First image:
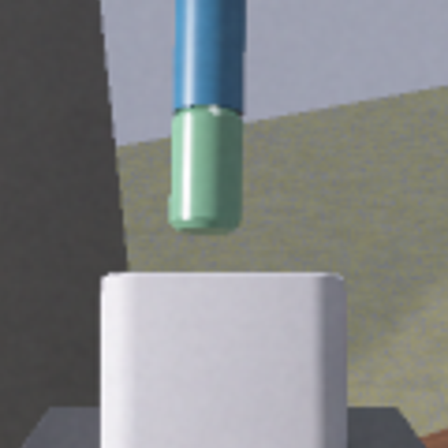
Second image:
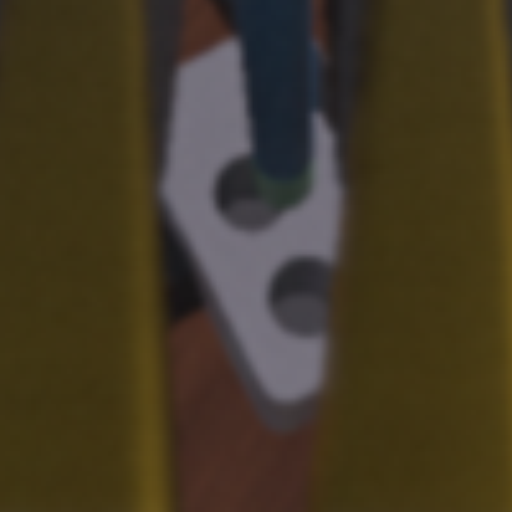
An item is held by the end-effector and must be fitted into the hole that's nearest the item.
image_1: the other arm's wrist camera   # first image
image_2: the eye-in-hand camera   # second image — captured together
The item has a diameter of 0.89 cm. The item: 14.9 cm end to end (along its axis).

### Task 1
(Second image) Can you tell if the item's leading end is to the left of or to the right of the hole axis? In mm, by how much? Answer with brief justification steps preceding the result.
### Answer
Leading end at (284, 180), hole at (251, 192)
Gap along the axis ≈ 9.3 mm
Pushed straight in, it lands at (283, 197)
Its miss has a component of 31.8 px right
Scale that way ≈ 6.62 px/mm
Offset = 31.8 / 6.62 = 4.8 mm
Final answer: 4.8 mm right
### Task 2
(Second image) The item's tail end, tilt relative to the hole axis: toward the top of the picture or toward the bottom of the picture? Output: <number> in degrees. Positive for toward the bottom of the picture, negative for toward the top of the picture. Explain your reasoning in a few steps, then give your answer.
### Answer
Leading end at (284, 180)
50 mm back along its center line: (277, 60)
If it were straight, that would be at (293, 69)
The difference has a component of 9.3 px toward the top of the picture
At about 8.02 px/mm, that's 9.3 / 8.02 = 1.2 mm
Its tail end leans asin(1.2 / 50) = 1° that way, so its leading end points toward the bottom of the picture
Final answer: -1
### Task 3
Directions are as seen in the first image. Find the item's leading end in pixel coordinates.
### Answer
(205, 231)
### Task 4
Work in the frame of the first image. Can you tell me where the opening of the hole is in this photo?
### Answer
(236, 301)
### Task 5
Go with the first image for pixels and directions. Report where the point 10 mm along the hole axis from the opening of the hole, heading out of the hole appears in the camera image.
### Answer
(236, 220)
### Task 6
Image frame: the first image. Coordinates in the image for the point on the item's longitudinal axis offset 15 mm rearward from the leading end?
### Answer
(208, 112)
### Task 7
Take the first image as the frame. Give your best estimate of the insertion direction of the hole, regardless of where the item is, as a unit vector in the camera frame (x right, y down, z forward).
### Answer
[0.00, 1.00, -0.08]
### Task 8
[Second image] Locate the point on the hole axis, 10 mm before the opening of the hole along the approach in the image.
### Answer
(251, 174)
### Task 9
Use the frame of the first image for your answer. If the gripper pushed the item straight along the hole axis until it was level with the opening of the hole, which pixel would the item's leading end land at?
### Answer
(205, 304)
